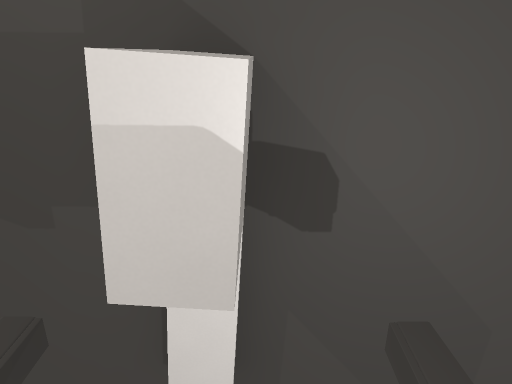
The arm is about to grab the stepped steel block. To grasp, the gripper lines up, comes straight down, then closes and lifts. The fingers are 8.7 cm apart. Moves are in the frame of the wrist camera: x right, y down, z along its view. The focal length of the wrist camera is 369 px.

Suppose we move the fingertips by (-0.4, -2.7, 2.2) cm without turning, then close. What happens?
It's held firmly, and lifts cleanly.
